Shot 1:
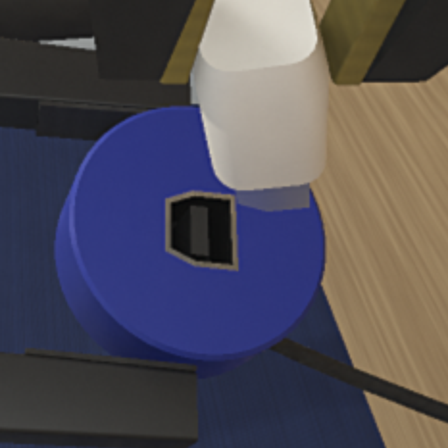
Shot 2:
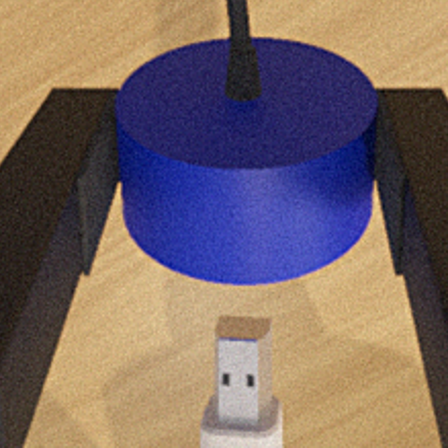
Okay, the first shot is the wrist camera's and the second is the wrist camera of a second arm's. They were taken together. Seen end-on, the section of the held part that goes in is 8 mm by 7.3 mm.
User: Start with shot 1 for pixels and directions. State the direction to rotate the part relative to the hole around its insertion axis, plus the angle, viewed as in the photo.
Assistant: clockwise, 7°
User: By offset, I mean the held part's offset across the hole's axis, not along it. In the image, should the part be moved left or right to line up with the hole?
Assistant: Left
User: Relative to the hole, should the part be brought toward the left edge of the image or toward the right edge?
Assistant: It should be brought toward the left edge.
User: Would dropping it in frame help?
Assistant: No
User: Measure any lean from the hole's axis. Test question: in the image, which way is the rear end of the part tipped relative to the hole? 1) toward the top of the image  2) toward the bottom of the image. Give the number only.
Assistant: 1
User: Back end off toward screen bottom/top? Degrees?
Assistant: Toward screen top, 2°
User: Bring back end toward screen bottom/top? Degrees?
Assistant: Toward screen bottom, 2°
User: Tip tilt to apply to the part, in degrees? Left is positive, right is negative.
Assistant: +18°
